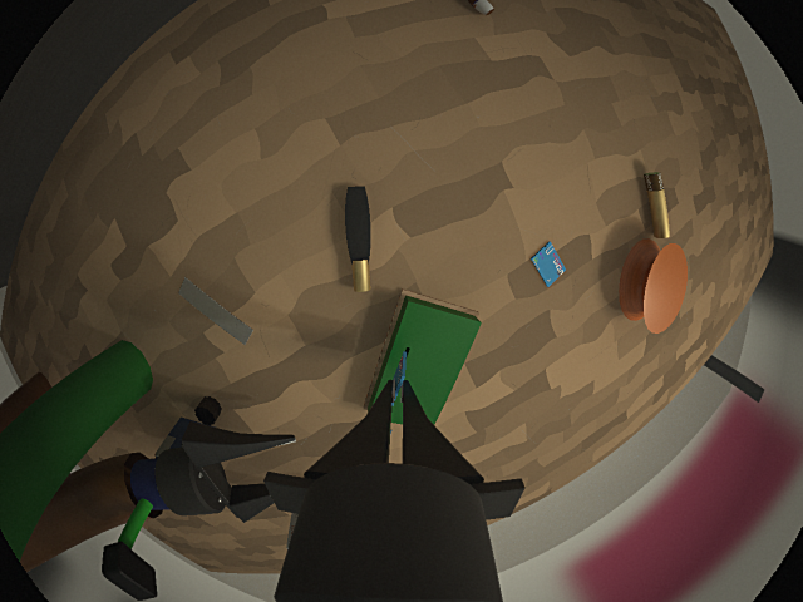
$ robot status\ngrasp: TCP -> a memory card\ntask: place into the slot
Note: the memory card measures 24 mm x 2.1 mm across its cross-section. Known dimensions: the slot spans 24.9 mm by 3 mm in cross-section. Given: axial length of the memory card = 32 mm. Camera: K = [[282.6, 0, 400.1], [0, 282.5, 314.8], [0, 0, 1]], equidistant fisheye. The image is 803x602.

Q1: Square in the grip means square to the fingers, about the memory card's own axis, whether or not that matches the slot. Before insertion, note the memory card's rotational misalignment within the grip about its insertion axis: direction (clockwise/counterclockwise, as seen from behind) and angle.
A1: Clockwise, 18°
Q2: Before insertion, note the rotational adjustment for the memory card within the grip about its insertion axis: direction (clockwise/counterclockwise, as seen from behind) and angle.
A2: Counterclockwise, 18°
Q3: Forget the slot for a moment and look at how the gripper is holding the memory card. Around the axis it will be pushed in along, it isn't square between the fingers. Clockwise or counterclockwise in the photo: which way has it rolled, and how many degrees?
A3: clockwise, 18 degrees
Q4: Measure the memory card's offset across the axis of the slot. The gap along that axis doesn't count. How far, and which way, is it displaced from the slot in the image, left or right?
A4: 3.2 mm left
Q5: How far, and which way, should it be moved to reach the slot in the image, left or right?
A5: 3.2 mm right
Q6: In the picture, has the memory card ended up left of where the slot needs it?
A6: Yes
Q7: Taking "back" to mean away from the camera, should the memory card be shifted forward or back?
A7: back
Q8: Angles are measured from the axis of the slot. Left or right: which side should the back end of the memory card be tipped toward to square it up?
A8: Right
